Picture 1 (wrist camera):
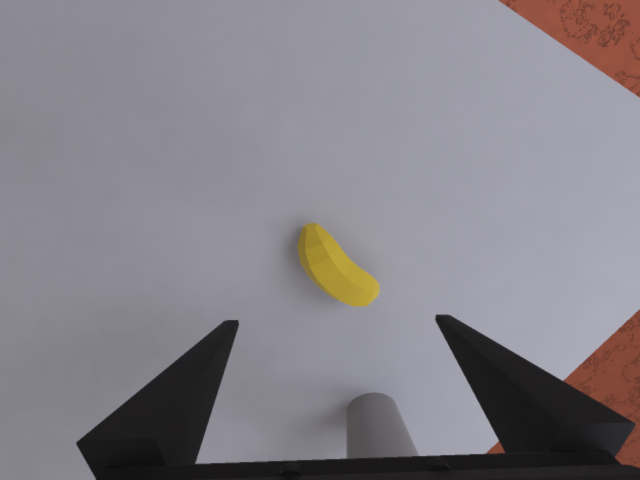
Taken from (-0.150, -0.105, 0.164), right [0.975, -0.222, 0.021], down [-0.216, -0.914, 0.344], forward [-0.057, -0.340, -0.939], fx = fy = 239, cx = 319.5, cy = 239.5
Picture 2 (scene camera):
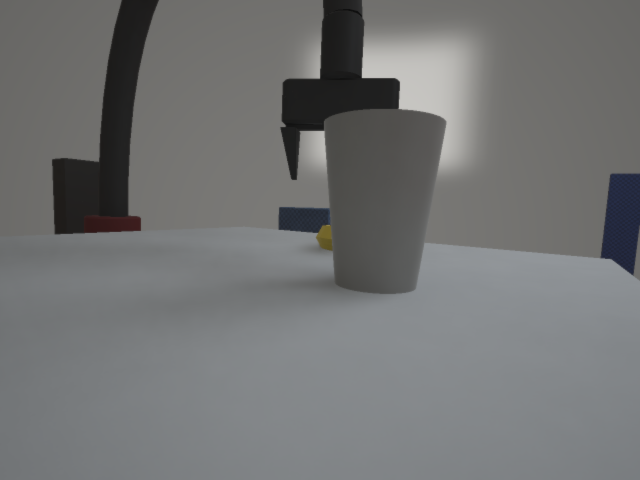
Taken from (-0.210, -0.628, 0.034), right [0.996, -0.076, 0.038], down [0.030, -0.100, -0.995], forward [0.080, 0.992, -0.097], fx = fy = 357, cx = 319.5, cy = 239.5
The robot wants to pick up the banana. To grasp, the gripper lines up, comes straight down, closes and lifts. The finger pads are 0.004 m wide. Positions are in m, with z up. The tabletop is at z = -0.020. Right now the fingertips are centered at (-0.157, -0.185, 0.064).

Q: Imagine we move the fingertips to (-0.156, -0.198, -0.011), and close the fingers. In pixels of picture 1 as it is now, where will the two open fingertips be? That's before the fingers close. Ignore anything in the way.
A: (272, 273) and (394, 270)

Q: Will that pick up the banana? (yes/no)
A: yes

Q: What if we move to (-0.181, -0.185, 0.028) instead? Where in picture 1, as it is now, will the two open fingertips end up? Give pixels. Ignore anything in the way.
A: (219, 292) and (372, 288)

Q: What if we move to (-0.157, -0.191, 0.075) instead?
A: (235, 347) and (446, 341)
